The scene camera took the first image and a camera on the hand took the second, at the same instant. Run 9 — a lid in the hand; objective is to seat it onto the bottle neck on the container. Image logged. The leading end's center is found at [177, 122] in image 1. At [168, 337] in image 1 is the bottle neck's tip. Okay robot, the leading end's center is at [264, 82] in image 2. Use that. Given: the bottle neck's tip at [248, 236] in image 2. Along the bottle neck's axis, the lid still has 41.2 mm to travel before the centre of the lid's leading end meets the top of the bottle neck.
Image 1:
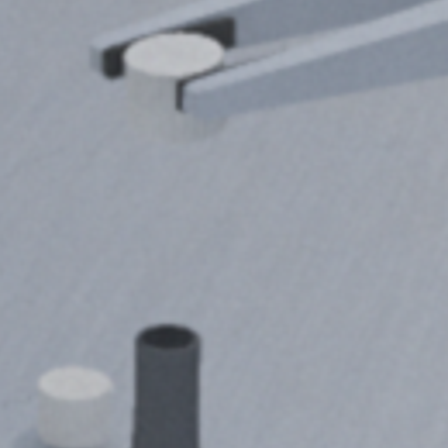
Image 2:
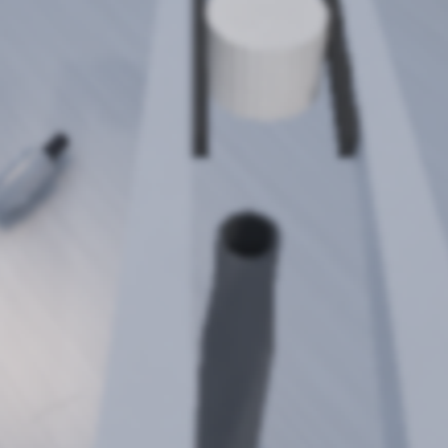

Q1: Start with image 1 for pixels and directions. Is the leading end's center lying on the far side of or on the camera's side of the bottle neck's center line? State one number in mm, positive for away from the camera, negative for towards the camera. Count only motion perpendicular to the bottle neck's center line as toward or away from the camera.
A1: 0.6
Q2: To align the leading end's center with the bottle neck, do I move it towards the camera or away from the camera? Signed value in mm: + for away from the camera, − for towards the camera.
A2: -0.6
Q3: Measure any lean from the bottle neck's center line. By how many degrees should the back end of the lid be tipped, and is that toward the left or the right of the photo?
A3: 4°, toward the right.
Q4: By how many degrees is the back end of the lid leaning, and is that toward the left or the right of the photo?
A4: 4°, toward the left.
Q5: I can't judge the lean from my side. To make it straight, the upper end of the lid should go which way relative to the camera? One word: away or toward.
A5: away
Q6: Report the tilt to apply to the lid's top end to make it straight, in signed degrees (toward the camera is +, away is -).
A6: -5°
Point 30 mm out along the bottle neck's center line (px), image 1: [172, 183]
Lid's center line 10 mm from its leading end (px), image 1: [175, 70]
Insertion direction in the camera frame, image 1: [-0.05, 0.90, 0.44]
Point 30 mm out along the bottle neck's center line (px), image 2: [259, 126]
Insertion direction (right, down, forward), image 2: [0.00, 0.73, 0.69]
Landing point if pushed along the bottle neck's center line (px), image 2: [249, 240]
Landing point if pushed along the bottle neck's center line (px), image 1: [172, 336]
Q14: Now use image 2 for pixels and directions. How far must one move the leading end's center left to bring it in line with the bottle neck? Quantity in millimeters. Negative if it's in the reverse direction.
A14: 0.1
